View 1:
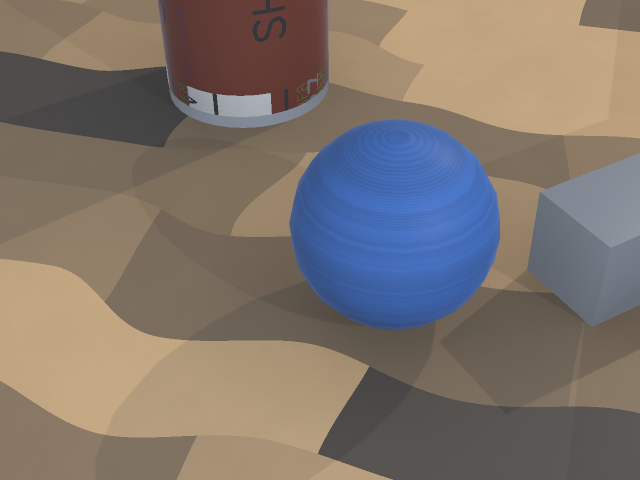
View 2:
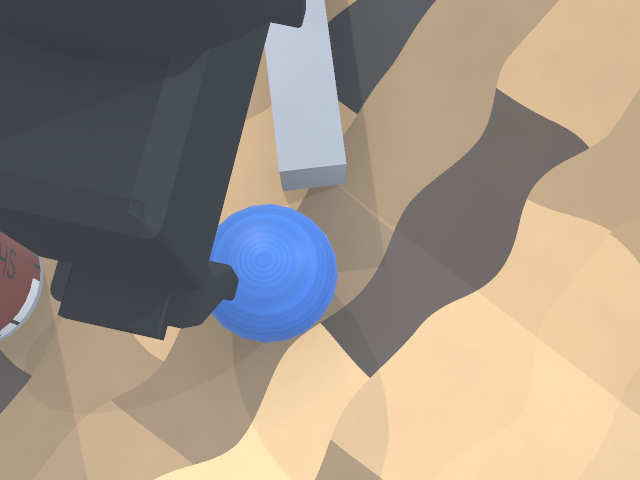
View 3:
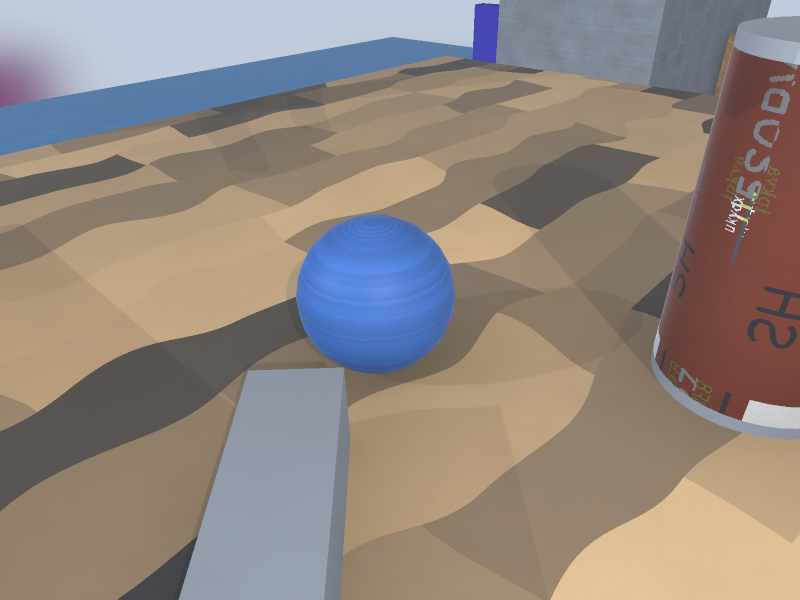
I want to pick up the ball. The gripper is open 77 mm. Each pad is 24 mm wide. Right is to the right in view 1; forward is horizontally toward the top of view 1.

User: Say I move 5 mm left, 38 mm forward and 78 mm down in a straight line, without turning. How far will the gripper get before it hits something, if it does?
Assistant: All the way
